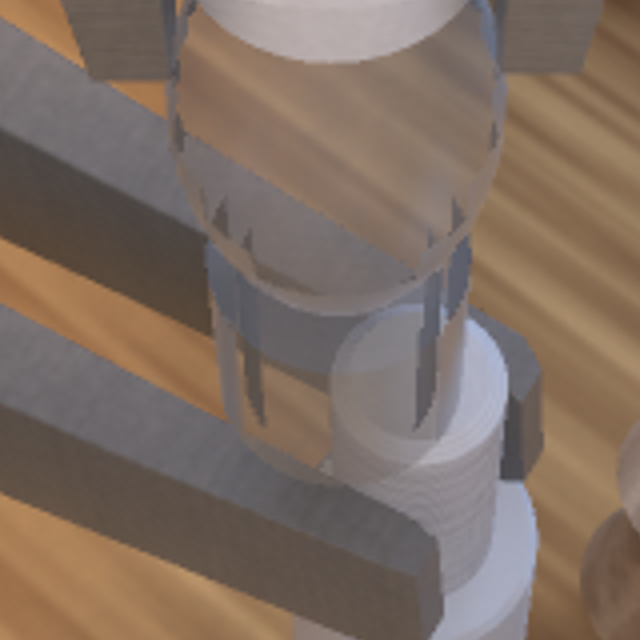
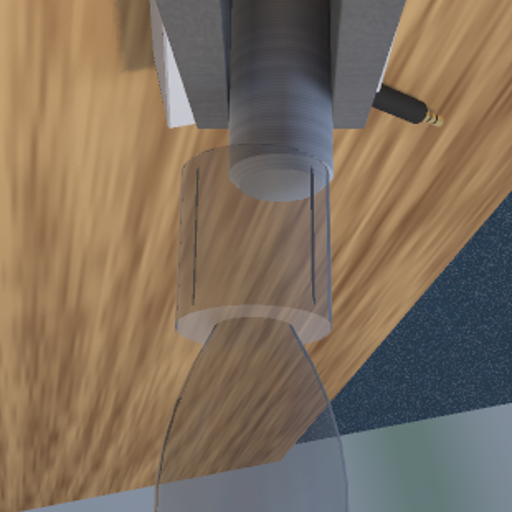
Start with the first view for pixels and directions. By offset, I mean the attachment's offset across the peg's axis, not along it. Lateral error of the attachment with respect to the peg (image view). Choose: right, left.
Left
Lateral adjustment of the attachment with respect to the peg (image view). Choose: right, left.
Right
